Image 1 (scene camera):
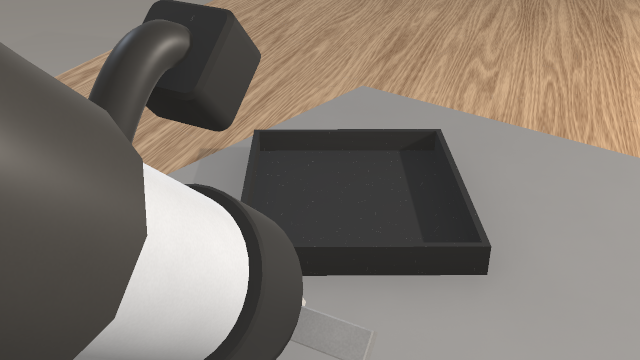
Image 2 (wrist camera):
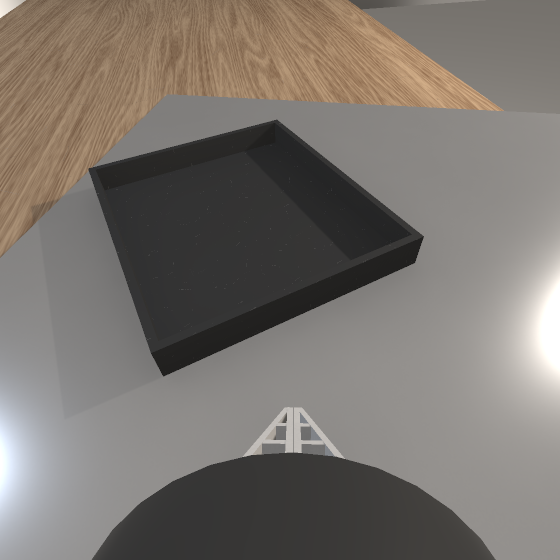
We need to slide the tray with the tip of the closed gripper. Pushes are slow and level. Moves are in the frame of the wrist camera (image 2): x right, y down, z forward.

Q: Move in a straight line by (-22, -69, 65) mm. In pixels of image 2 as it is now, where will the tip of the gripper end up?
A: (245, 243)

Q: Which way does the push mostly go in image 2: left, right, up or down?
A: up

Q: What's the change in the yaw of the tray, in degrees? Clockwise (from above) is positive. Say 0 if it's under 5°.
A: 0
